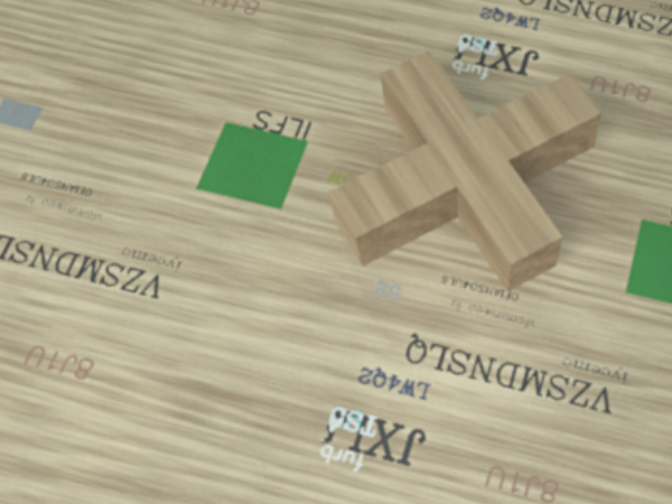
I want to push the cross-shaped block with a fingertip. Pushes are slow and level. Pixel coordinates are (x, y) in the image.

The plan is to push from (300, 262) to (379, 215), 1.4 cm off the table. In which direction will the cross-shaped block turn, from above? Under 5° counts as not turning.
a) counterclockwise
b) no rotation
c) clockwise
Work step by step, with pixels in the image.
In the image, it goes mostly right.
The center of mass is at (467, 168). Projected to the push's height, it's at (467, 163).
The push's line passes through the center of mass.
Pushing right, through the center of mass, slides it with almost no turn.
Answer: b
